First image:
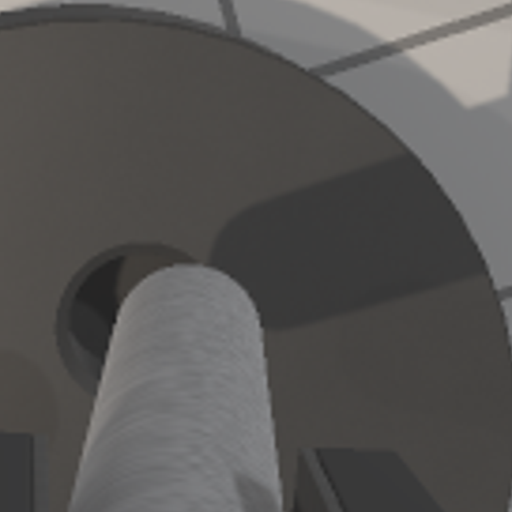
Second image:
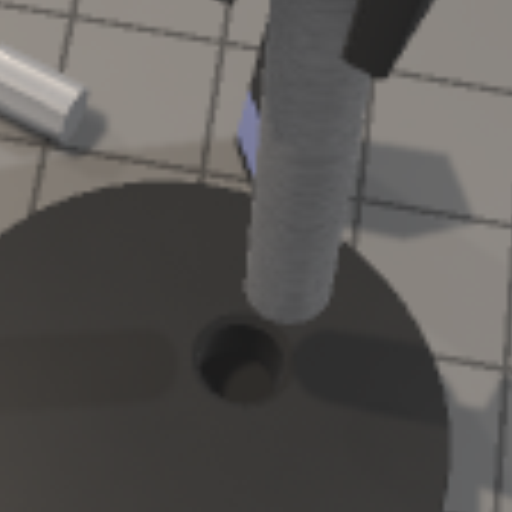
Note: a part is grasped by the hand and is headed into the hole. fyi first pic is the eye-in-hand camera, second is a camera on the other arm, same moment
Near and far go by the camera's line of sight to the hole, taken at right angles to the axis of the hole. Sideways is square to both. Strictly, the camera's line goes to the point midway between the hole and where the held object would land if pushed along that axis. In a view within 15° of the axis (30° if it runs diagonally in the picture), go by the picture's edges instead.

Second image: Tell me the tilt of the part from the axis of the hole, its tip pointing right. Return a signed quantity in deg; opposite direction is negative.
7

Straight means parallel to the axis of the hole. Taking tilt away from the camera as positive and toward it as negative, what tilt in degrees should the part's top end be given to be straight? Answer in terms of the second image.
-3°

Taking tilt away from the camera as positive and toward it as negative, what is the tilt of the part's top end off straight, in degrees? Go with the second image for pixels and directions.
+3°

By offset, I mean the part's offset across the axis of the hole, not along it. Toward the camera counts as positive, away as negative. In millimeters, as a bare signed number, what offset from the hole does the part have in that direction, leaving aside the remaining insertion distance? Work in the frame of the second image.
-4.8

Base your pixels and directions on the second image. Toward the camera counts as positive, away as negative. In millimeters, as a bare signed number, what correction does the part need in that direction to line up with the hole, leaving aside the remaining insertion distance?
4.8

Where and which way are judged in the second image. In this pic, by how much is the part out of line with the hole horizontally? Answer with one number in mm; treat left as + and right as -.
-3.2 mm

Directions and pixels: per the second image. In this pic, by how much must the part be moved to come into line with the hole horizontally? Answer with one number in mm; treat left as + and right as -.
+3.2 mm
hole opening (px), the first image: (141, 327)
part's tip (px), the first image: (187, 337)
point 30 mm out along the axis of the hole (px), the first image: (167, 391)
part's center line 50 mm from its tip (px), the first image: (179, 462)
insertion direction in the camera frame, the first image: [-0.08, -0.32, 0.94]
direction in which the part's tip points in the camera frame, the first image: [0.06, -0.29, 0.96]
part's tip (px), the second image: (288, 287)
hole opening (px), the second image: (243, 359)
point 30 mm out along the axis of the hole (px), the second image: (268, 292)
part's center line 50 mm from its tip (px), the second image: (311, 115)
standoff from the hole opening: 25.9 mm
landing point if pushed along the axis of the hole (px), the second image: (265, 345)
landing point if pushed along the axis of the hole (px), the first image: (163, 287)
